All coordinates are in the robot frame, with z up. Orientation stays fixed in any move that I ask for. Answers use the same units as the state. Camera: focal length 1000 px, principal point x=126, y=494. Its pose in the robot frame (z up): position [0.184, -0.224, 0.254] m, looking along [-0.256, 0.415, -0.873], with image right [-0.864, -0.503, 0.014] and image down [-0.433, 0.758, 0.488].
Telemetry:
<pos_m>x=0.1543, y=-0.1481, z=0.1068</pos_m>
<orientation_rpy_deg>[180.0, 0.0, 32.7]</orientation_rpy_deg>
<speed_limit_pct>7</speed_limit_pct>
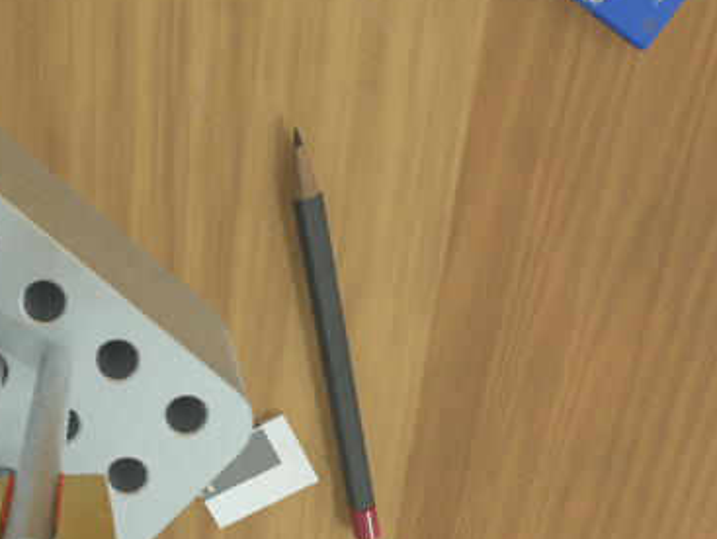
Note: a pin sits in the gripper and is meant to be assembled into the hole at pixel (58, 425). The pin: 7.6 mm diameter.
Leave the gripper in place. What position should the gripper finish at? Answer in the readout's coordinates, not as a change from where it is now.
x=0.1543, y=-0.1481, z=0.1068
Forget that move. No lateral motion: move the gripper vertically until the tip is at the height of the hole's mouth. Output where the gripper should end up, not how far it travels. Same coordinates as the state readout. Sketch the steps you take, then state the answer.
Now at x=0.1543, y=-0.1481, z=0.1068
Move by x=0.0000, y=0.0000, z=-0.0002
x: 0.1543 + 0.0000 = 0.1543
y: -0.1481 + 0.0000 = -0.1481
z: 0.1068 - 0.0002 = 0.1066
Answer: x=0.1543, y=-0.1481, z=0.1066
